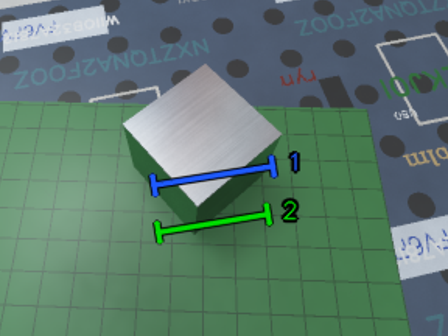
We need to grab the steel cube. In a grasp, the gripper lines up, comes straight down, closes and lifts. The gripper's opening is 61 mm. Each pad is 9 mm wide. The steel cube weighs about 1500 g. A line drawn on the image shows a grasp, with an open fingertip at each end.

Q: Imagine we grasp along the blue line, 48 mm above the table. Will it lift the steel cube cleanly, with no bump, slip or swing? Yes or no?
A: No
